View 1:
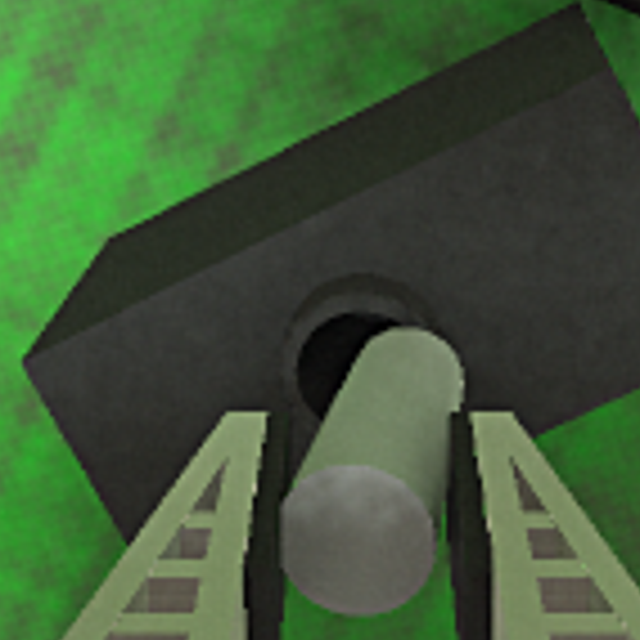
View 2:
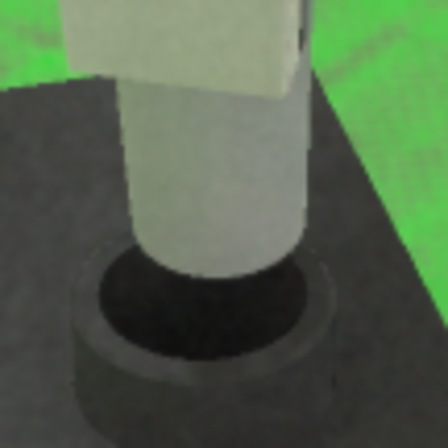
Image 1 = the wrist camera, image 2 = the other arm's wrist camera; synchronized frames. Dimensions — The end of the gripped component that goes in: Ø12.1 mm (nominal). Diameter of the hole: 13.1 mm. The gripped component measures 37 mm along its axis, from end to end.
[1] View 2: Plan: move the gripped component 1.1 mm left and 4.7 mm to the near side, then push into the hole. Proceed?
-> Not yet. Swing the gripped component's back end 5 degrees to the far side, pivoting on its tip. Then make that move, and slide it straight in.
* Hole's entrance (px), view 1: x=361, y=373
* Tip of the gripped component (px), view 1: x=408, y=380
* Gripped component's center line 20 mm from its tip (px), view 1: x=382, y=458
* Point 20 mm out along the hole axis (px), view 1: x=349, y=450
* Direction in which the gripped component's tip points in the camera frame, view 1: [0.14, -0.18, 0.97]
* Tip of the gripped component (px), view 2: x=218, y=218
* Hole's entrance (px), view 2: x=203, y=292
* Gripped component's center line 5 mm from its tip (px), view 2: x=216, y=158
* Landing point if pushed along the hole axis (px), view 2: x=219, y=245
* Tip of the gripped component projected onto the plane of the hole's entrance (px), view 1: x=408, y=372

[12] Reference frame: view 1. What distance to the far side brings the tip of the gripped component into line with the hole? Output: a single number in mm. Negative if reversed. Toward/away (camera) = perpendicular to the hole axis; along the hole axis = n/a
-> +0.6

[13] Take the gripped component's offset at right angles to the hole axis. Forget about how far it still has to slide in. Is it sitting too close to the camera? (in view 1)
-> Yes

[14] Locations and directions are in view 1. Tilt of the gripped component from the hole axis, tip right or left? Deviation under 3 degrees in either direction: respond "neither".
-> Right
